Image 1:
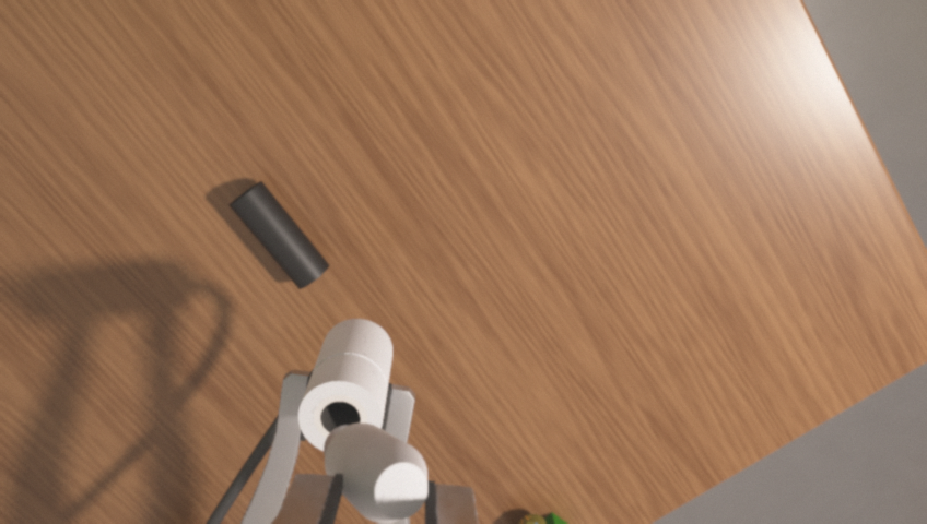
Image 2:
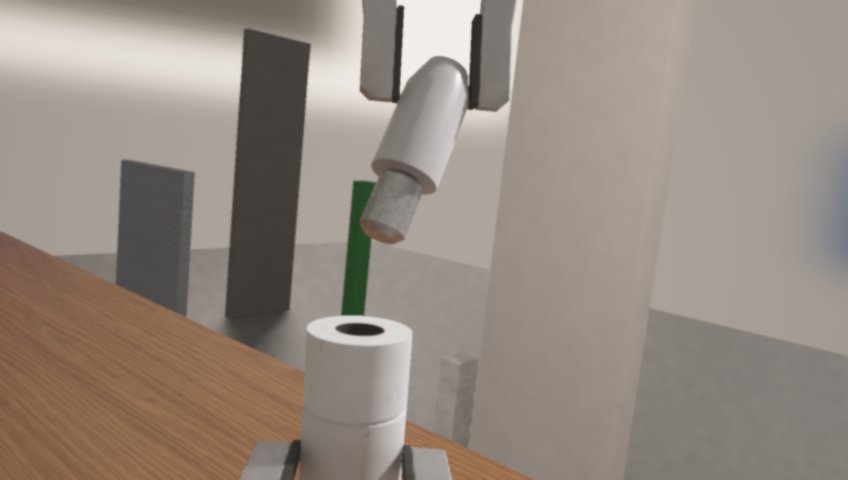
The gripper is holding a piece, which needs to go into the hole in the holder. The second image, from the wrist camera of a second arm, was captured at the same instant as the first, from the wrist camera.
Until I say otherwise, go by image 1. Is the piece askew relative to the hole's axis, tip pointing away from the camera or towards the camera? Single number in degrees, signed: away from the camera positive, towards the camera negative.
26
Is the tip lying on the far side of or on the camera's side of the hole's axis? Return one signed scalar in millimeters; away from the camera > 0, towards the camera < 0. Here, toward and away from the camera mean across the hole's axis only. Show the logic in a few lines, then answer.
Image 1: tip at (343, 446), hole at (340, 418)
Image 2: tip at (379, 237), hole at (360, 329)
Let g be the gap along the axis, d the offset away from image 1's camera, and s the offset to the right in image 1
s ≈ 2.3 mm
In image 1 it looks 5.7 mm out along the axis: 0.53 g + 0.85 d - 0.01 s = 5.7
In image 2 it looks 18.7 mm out along the axis: 0.96 g - 0.27 d - 0.03 s = 18.7
Solving: g = 18.2 mm, d = -4.6 mm
So: -4.6
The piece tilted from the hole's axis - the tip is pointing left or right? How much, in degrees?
15 degrees left
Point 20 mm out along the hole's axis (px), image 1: (328, 465)
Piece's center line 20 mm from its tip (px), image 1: (367, 464)
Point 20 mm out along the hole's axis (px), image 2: (366, 230)
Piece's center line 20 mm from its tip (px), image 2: (413, 152)
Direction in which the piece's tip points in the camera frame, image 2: [-0.34, 0.89, -0.30]
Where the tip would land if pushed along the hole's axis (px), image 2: (373, 324)
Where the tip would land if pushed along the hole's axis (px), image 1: (353, 405)
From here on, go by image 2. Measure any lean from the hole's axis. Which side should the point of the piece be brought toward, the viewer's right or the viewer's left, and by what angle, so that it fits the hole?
The viewer's right, 17°
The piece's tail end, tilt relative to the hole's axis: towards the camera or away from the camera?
Away
